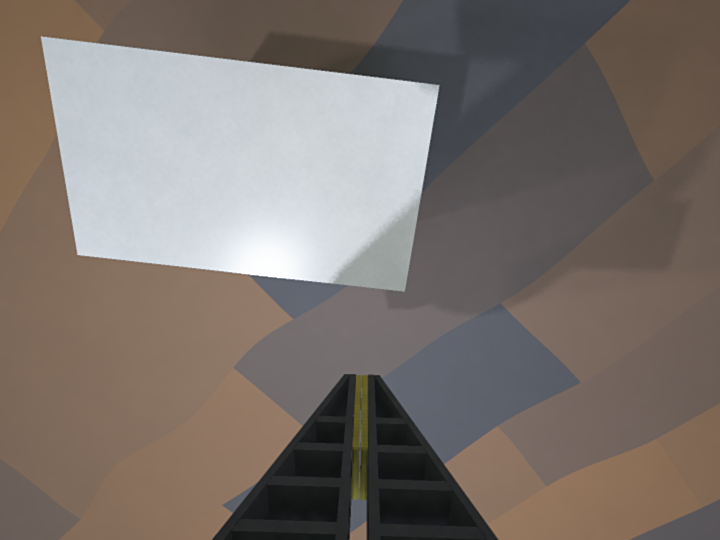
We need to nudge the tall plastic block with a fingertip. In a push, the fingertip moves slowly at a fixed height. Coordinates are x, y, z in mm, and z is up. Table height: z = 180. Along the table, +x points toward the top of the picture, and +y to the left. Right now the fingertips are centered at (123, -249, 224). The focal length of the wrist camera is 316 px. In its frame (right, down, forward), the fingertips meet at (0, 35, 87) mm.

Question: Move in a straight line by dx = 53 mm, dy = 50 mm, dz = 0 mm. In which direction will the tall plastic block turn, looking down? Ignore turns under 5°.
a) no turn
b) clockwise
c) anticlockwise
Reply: b

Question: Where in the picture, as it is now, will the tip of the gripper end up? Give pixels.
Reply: (142, 198)

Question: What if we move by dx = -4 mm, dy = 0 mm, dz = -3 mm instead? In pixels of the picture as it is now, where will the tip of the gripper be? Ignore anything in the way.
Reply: (361, 402)

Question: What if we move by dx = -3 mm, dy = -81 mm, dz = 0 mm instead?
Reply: (658, 409)

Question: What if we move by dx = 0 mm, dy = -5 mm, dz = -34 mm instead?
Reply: (375, 334)
